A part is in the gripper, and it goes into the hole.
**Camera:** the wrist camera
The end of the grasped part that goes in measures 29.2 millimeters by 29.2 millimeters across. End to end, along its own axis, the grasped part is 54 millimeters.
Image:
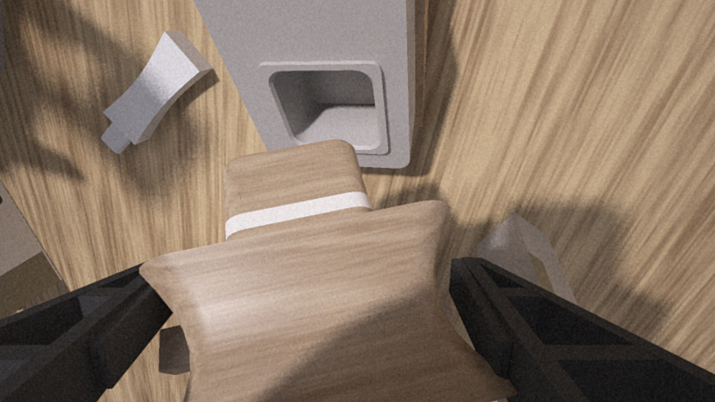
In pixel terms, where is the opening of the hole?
(327, 114)
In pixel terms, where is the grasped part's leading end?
(295, 181)
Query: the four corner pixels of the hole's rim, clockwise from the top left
(267, 73), (370, 73), (379, 148), (295, 145)
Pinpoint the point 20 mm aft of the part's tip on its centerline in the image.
(309, 257)
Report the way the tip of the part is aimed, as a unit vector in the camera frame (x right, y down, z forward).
[-0.23, -0.85, 0.48]
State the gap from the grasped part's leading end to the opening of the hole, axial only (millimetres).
31.7
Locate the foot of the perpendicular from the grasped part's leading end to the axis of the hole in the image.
(302, 198)
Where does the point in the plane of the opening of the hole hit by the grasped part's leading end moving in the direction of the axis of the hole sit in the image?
(323, 95)
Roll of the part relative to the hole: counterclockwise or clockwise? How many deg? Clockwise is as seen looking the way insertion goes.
8.1 degrees clockwise
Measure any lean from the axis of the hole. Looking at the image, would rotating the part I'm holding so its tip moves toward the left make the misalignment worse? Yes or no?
Yes
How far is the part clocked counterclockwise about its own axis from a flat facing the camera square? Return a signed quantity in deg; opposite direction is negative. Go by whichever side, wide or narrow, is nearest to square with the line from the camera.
2.3
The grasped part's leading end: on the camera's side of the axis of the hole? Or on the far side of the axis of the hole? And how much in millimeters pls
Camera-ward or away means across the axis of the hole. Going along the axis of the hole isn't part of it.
6.5 mm to the camera's side
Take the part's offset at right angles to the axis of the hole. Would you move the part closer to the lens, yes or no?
No
